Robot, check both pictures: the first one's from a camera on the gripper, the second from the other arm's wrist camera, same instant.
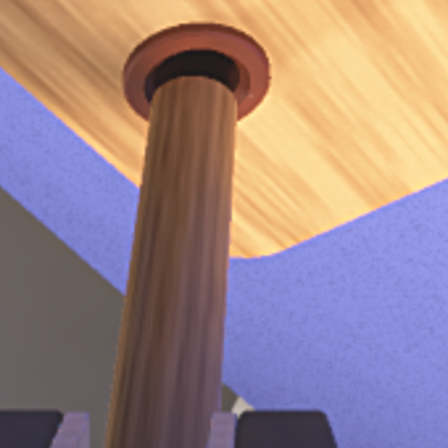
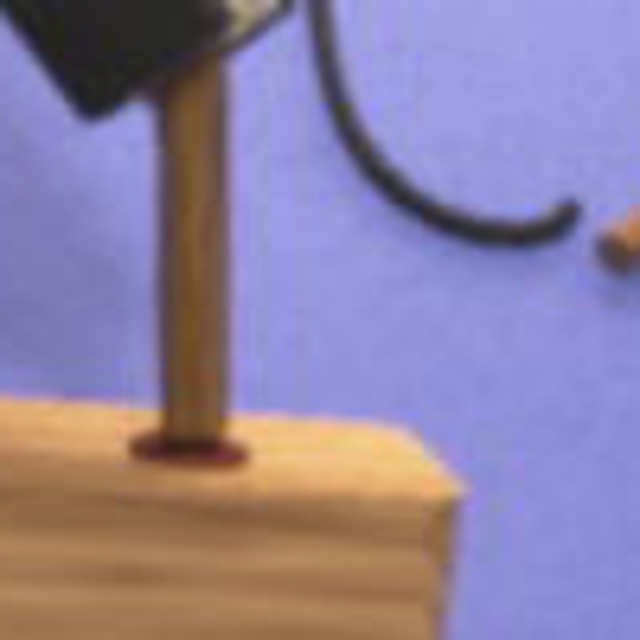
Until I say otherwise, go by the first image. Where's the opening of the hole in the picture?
[197, 86]
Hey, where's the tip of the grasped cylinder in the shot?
[194, 103]
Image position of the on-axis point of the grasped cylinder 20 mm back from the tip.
[180, 250]
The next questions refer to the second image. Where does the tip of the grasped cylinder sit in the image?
[194, 430]
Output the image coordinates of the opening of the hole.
[189, 442]
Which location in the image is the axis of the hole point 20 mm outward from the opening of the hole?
[203, 295]
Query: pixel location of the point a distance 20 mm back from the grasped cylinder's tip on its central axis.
[193, 283]
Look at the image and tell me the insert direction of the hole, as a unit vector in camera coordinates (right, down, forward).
[-0.08, 0.99, 0.11]
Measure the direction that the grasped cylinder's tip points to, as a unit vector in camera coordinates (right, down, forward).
[0.02, 0.98, 0.19]
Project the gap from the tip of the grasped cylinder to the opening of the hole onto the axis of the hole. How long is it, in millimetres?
2 mm
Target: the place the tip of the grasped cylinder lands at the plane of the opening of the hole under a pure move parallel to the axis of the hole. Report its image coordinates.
[193, 443]
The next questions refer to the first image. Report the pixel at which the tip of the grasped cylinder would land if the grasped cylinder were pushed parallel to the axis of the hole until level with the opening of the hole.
[194, 90]
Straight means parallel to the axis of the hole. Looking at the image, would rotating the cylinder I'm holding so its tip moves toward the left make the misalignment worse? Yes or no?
No
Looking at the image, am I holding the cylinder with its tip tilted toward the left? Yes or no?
No
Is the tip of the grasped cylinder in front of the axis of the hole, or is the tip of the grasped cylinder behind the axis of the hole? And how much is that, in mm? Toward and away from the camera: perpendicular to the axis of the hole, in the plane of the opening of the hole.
1 mm behind
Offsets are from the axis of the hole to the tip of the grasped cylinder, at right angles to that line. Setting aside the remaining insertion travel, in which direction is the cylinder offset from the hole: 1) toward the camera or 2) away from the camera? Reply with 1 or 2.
2
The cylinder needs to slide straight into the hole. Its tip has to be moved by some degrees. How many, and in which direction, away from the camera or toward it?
3 degrees, toward the camera.
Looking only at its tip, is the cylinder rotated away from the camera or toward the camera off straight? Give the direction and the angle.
Away from the camera, 3°
